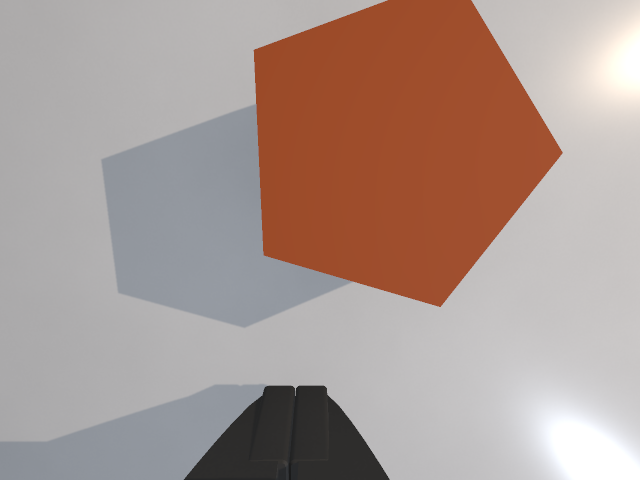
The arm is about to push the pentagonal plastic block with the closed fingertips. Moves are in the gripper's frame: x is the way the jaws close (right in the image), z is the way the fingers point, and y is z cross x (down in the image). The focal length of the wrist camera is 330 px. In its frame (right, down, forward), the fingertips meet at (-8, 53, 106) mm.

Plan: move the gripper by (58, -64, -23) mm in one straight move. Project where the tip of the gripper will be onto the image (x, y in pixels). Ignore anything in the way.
(549, 215)

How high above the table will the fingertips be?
39 mm

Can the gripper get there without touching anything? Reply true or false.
false

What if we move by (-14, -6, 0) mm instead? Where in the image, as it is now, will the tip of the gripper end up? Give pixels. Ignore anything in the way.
(250, 389)
